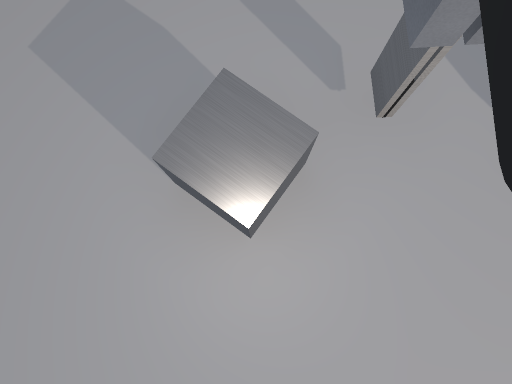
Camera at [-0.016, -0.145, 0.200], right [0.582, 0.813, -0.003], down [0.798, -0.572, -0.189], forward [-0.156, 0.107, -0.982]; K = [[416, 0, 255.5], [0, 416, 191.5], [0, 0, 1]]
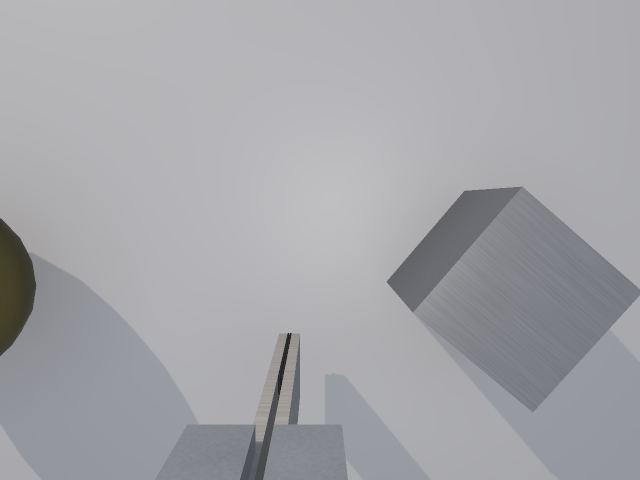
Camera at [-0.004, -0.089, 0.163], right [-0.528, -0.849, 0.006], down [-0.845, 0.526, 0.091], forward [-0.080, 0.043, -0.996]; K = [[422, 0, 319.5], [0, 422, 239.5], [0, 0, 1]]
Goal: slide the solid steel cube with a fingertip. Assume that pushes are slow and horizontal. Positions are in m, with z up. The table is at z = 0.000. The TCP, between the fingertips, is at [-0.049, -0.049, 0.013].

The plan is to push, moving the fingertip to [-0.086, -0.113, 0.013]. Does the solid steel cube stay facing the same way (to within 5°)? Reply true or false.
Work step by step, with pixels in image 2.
The push goes from [289, 363] to [490, 356].
In image 2, it goes mostly right.
The center of mass is at [493, 286]. Projected to the push's height, it's at [481, 280].
The push's line passes below the center of mass.
Pushing right, below the center of mass, turns it counterclockwise.
Answer: false

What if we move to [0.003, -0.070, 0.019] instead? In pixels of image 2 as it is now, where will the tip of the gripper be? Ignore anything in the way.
[260, 214]

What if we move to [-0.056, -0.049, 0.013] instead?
[300, 379]
